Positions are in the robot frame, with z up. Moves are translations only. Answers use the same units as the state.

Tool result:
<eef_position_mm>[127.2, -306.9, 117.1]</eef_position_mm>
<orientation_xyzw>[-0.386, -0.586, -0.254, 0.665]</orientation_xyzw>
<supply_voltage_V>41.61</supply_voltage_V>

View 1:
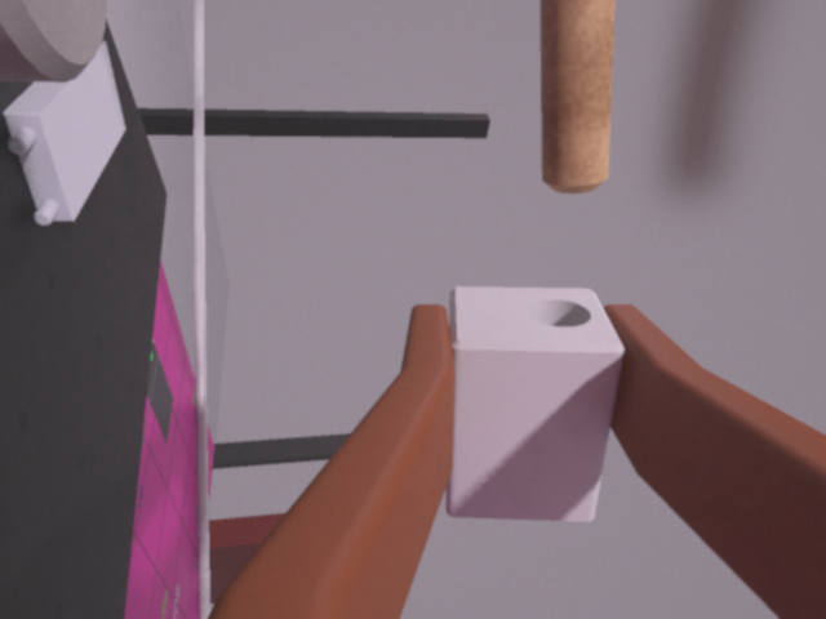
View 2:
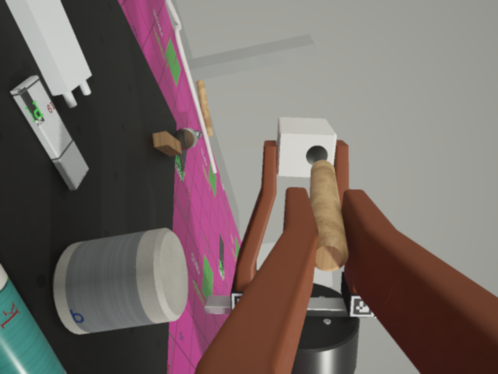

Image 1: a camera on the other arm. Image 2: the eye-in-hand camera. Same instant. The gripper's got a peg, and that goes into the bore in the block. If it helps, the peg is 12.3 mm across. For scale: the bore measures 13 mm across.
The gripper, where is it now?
[127.2, -306.9, 117.1]
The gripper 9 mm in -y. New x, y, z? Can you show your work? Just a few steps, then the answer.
Now at [127.2, -306.9, 117.1]
Move by [0.0, -9.0, 0.0]
x: 127.2 + 0.0 = 127.2
y: -306.9 - 9.0 = -315.9
z: 117.1 + 0.0 = 117.1
Answer: [127.2, -315.9, 117.1]
